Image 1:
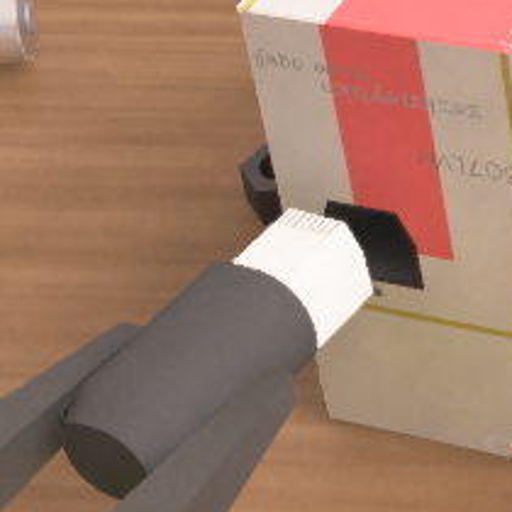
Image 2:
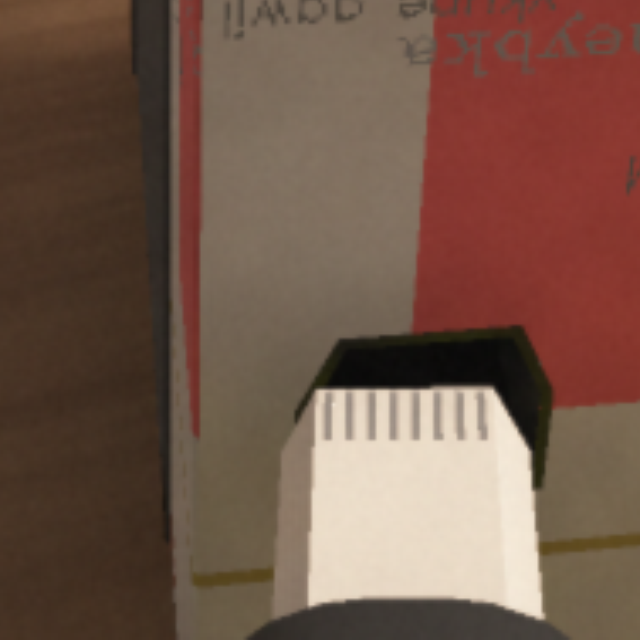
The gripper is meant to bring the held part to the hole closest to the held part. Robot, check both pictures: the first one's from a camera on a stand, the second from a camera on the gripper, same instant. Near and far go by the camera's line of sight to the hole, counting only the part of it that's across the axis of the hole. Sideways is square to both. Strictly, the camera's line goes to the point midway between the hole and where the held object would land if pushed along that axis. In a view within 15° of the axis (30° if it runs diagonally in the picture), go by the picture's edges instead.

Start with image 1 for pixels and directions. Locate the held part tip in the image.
(326, 247)
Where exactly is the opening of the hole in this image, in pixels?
(369, 243)
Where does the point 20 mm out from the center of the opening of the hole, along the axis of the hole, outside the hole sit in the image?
(306, 328)
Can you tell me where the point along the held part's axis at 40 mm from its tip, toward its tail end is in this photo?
(151, 419)
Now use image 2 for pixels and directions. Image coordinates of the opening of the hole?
(424, 417)
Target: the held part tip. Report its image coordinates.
(405, 462)
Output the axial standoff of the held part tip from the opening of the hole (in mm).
7.2 mm
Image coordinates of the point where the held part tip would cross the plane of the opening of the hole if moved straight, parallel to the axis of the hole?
(387, 370)
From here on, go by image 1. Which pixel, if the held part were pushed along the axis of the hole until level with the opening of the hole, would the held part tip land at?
(349, 218)
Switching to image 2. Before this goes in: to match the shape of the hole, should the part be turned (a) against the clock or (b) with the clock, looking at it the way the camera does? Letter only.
b
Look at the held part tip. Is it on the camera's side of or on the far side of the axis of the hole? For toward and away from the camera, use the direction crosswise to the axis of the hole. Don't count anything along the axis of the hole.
Camera's side
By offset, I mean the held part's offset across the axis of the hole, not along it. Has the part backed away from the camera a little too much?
No
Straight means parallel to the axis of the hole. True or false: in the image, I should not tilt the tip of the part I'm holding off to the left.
False
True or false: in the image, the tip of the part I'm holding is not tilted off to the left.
True
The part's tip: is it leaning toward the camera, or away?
away
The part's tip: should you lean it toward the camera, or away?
toward
